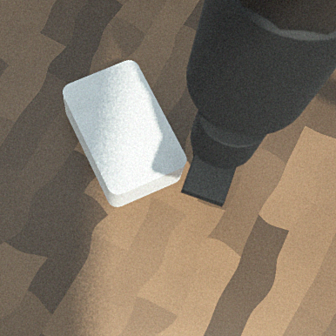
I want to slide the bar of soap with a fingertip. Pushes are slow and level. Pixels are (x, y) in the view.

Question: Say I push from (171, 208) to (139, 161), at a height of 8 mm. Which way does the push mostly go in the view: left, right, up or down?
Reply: up

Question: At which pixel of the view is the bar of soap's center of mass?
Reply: (123, 134)

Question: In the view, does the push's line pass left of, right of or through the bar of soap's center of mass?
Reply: Through it

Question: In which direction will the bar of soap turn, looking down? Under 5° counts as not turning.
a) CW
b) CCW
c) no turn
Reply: c
